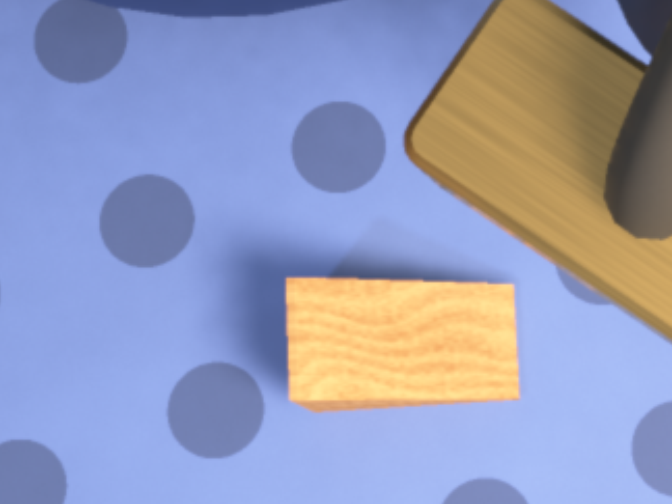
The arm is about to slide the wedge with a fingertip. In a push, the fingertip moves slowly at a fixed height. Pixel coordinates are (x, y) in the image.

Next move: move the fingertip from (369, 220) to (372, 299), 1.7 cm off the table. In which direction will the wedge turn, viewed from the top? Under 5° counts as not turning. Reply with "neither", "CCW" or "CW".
neither
